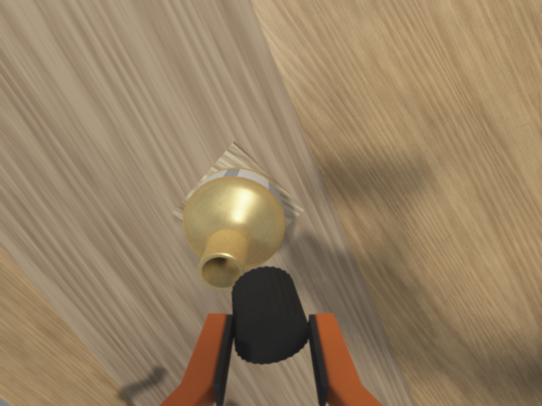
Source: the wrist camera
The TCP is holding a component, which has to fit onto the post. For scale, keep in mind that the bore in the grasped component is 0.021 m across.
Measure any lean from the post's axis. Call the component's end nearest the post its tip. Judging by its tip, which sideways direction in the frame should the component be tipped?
Right
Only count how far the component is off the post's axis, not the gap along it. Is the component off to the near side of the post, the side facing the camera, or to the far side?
far
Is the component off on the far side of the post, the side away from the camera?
Yes
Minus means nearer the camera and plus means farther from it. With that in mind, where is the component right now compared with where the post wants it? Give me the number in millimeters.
+1 mm
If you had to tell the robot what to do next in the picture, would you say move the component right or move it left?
I'd say move it left.
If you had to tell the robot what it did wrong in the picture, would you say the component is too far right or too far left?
I'd say it's too far right.
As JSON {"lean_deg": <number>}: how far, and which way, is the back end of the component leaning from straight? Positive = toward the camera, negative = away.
{"lean_deg": -3}
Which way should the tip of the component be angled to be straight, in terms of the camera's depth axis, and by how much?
Away from the camera, 3°
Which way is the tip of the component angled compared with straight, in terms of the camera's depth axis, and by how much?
Toward the camera, 3°
